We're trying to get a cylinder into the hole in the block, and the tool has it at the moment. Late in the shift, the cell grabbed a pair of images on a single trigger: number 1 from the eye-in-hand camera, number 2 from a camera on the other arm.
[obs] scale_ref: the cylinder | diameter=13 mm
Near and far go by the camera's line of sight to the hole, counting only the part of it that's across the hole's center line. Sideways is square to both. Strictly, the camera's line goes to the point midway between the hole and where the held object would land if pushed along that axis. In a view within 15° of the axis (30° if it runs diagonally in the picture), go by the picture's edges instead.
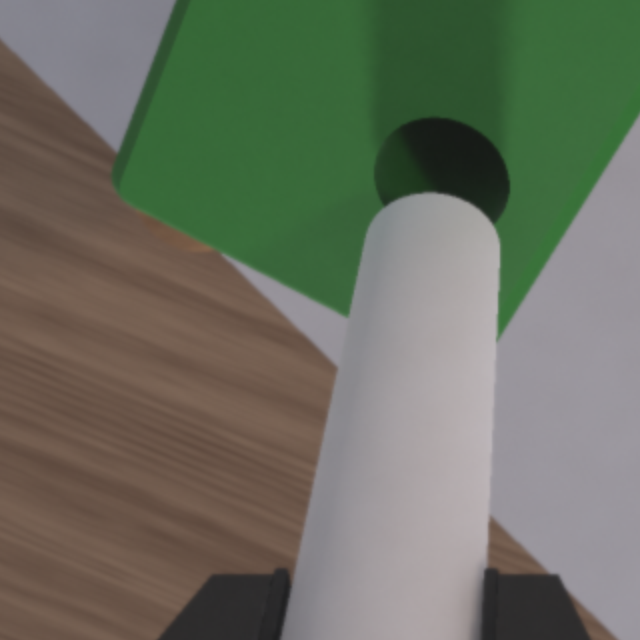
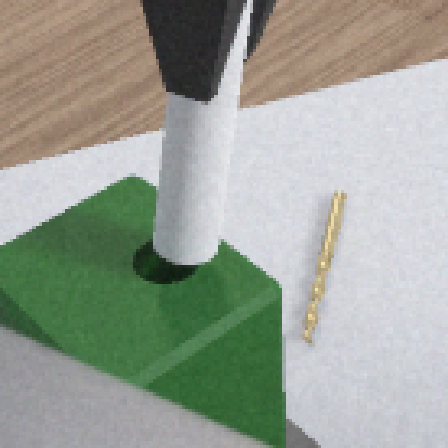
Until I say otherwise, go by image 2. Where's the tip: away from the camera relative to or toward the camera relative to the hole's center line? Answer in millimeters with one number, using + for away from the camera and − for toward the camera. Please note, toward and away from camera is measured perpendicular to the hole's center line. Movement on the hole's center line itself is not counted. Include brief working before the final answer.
Image 2: tip at (184, 248), hole at (166, 260)
Image 1: tip at (433, 242), hole at (441, 181)
Let g be the gap along the axis, d the offset away from image 2's camera, and s the offset to the right in image 2
s ≈ 3.9 mm
In image 2 it looks 1.9 mm out along the axis: 0.73 g + 0.68 d - 0.01 s = 1.9
In image 1 it looks 5.6 mm out along the axis: 0.5 g - 0.7 d + 0.52 s = 5.6
Solving: g = 4.4 mm, d = -1.9 mm
So: -1.9
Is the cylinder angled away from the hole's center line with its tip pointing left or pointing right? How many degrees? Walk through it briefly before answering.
Tip at (184, 248)
30 mm back along its center line: (200, 118)
If it were straight, that would be at (173, 126)
The difference has a component of 28.0 px right
At about 5.45 px/mm, that's 28.0 / 5.45 = 5.1 mm
Its tail end leans asin(5.1 / 30) = 10° that way, so its tip points left
So: 10 deg left
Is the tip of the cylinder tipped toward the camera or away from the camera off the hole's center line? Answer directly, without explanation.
toward
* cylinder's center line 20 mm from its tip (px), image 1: (415, 386)
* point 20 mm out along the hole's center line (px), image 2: (158, 183)
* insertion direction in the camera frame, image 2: [0.07, 0.79, 0.61]
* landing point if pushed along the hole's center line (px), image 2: (186, 265)
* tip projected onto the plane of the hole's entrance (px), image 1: (443, 220)
